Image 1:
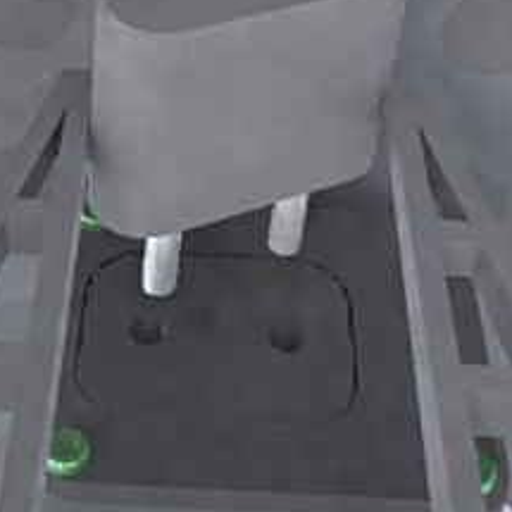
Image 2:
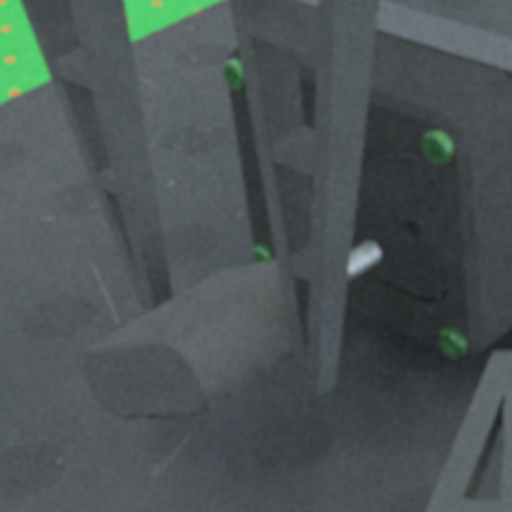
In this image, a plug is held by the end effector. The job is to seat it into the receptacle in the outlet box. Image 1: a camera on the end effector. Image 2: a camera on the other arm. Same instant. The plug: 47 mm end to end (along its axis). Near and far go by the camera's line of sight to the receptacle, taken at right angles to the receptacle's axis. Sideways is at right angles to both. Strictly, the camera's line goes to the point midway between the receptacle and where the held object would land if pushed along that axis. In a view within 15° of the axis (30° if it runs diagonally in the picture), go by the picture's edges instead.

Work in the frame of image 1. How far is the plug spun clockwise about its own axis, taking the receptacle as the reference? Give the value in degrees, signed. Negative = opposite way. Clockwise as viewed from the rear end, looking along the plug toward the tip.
-28
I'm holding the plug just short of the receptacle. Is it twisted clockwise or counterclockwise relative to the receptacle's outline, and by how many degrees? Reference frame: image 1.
Counterclockwise, 28 degrees.
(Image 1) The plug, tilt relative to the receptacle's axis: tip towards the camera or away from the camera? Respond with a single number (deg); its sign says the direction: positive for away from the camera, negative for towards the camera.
0
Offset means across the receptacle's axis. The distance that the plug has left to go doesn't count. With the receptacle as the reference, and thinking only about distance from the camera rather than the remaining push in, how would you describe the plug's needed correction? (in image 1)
Closer to the camera
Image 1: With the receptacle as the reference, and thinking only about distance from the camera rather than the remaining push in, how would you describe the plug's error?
Further from the camera than the target
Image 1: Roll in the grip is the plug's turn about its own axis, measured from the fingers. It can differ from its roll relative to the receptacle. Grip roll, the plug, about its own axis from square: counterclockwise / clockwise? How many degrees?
Counterclockwise, 28 deg
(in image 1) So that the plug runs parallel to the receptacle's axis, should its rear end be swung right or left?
Left
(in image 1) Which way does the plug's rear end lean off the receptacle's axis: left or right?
Right
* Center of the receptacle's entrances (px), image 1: [217, 333]
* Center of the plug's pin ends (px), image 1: [222, 265]
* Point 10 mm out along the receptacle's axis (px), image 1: [221, 282]
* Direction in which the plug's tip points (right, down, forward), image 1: [-0.09, 0.82, 0.57]
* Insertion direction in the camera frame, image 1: [-0.05, 0.82, 0.57]
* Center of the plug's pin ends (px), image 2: [344, 256]
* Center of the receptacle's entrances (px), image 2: [372, 215]
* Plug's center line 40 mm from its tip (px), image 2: [173, 361]
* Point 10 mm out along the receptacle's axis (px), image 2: [334, 239]
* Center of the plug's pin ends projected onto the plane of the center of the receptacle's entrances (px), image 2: [373, 236]
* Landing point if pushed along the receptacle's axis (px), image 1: [219, 306]
